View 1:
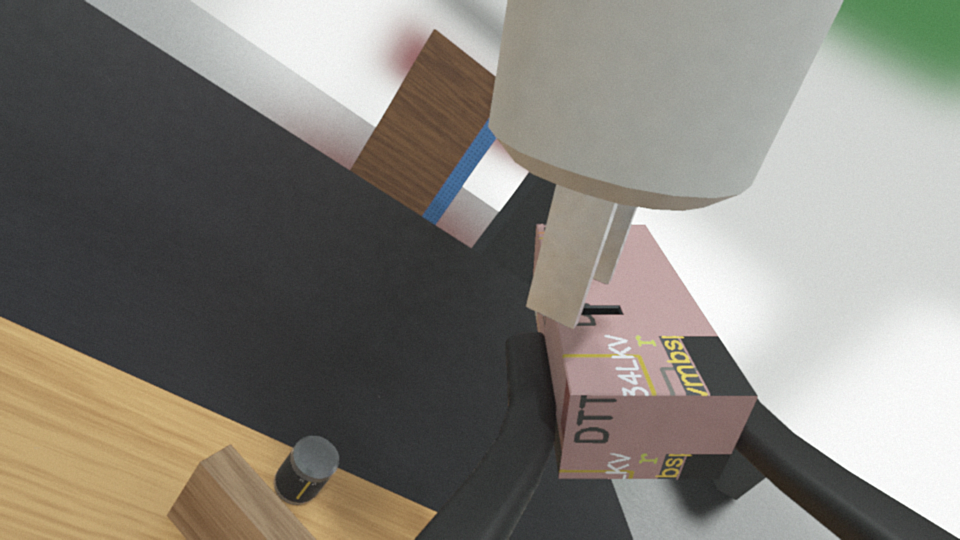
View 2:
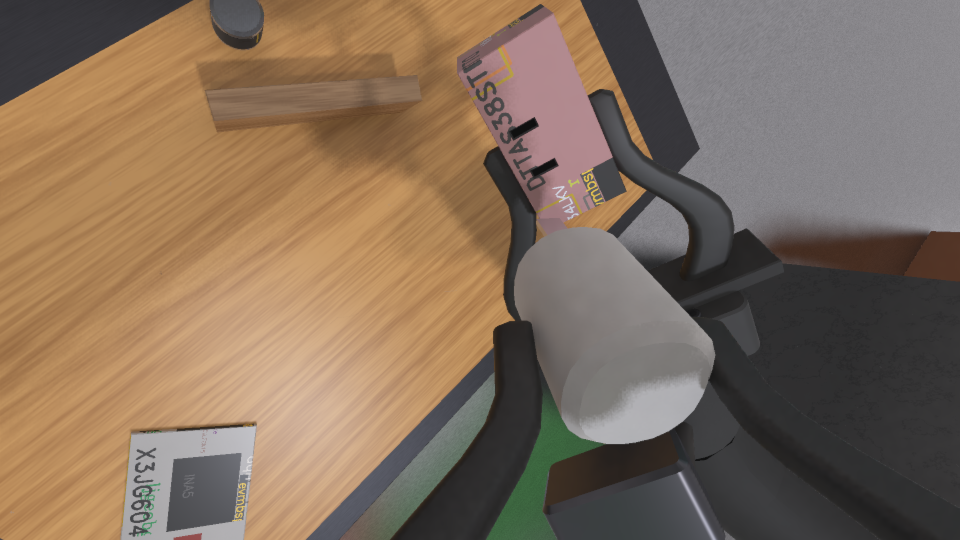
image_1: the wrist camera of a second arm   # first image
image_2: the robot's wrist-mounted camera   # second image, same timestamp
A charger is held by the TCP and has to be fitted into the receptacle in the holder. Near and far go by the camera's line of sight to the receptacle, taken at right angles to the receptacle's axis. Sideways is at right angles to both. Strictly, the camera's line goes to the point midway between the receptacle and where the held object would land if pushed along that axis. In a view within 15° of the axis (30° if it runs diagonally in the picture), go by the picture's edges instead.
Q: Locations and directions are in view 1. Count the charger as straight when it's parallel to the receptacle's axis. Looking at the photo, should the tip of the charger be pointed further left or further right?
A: It should be pointed further right.
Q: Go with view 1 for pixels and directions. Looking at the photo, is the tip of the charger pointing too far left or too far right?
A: It's pointing too far left.
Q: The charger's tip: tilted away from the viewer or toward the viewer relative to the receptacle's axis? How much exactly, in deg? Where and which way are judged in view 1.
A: 3° toward
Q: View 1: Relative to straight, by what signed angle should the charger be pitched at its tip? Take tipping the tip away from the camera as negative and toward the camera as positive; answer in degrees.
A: -3°
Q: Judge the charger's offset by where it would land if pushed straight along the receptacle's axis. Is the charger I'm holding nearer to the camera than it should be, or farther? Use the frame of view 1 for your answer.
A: It's nearer than it should be.
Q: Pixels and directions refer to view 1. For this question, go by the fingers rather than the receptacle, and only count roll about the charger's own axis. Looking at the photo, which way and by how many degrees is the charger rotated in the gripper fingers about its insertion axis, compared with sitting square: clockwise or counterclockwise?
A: clockwise, 3°
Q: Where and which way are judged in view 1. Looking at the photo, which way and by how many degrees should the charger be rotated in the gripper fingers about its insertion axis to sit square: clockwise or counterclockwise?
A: counterclockwise, 3°
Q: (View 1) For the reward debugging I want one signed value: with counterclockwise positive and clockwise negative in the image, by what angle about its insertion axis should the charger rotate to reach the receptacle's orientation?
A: 32°
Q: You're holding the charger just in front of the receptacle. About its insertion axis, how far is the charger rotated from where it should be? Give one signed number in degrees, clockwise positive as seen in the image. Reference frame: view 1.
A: +32°
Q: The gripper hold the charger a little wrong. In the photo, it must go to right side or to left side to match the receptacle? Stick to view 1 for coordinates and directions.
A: Right side
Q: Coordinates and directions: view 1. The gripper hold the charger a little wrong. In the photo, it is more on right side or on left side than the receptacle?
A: Left side
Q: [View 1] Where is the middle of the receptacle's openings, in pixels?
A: (592, 288)
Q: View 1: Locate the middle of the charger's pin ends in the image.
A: (571, 294)
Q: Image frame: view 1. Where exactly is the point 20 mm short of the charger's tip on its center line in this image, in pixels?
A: (617, 145)
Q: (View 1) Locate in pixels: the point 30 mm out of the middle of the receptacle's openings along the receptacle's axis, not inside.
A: (617, 122)
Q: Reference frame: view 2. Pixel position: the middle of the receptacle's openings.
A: (534, 149)
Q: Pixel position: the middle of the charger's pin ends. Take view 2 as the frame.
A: (544, 241)
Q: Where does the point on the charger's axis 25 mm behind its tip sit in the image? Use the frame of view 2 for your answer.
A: (577, 292)
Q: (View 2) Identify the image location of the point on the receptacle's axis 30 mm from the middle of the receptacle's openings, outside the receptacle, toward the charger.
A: (553, 201)
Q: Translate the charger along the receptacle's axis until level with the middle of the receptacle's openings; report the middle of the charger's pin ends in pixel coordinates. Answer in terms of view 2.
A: (537, 218)
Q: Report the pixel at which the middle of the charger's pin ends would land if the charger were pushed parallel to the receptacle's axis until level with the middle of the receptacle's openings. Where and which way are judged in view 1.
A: (562, 365)
